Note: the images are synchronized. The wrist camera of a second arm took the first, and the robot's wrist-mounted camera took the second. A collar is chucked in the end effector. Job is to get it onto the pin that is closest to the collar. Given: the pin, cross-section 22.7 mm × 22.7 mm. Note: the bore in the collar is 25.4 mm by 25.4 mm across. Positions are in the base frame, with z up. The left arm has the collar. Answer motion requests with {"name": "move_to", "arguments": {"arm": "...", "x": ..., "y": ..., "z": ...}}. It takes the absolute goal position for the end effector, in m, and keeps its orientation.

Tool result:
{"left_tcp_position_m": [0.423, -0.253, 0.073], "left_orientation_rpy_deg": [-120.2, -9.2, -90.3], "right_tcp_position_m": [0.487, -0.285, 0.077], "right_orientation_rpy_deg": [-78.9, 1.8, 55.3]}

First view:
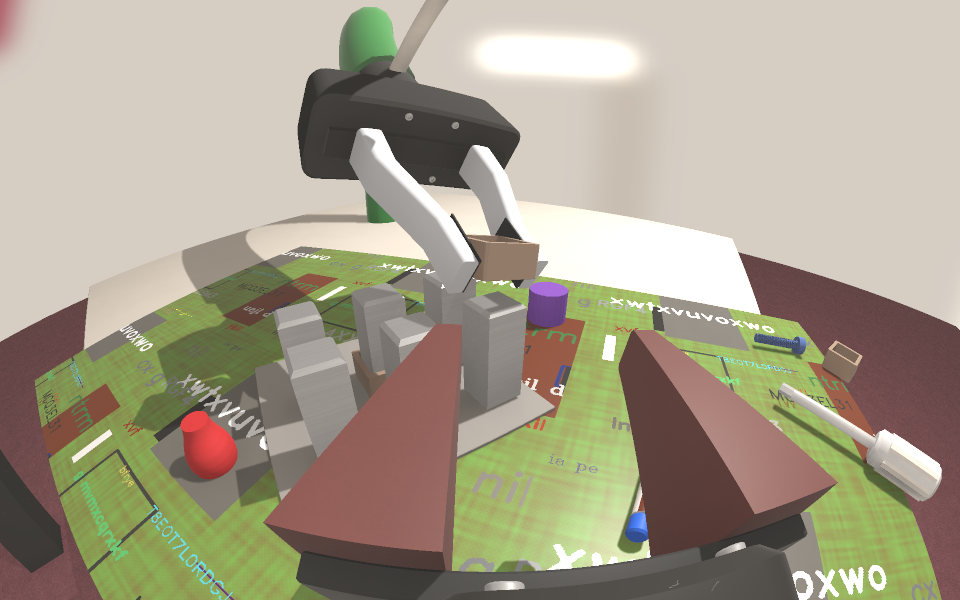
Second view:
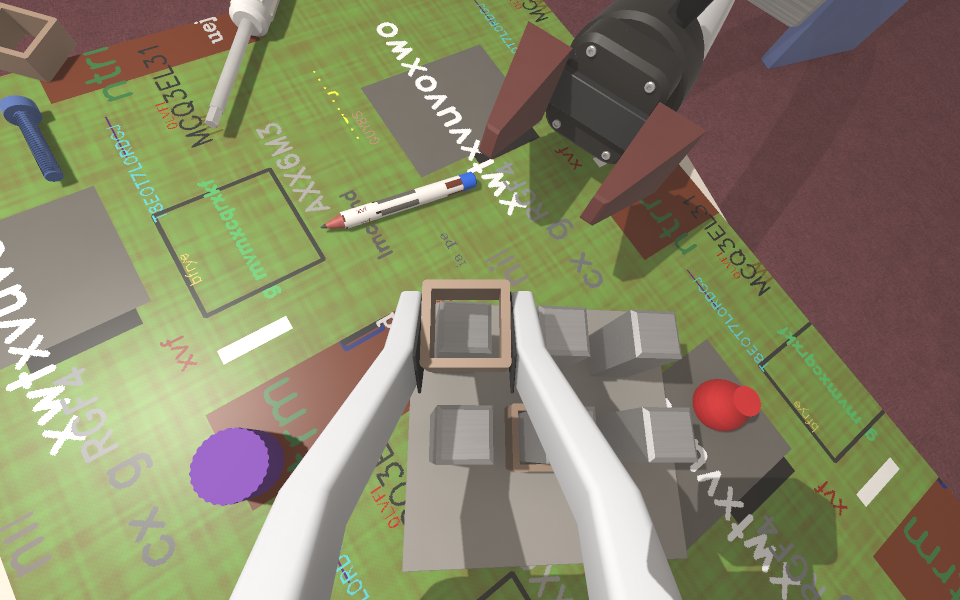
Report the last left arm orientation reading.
[-120.2, -9.2, -90.3]
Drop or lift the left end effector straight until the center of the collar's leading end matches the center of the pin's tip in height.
{"name": "move_to", "arguments": {"arm": "left", "x": 0.423, "y": -0.253, "z": 0.060}}
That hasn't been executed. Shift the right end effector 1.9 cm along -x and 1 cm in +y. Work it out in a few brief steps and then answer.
Now at [0.487, -0.285, 0.077]
Move by [-0.019, 0.010, 0.000]
x: 0.487 - 0.019 = 0.468
y: -0.285 + 0.010 = -0.275
z: 0.077 + 0.000 = 0.077
Answer: {"name": "move_to", "arguments": {"arm": "right", "x": 0.468, "y": -0.275, "z": 0.077}}
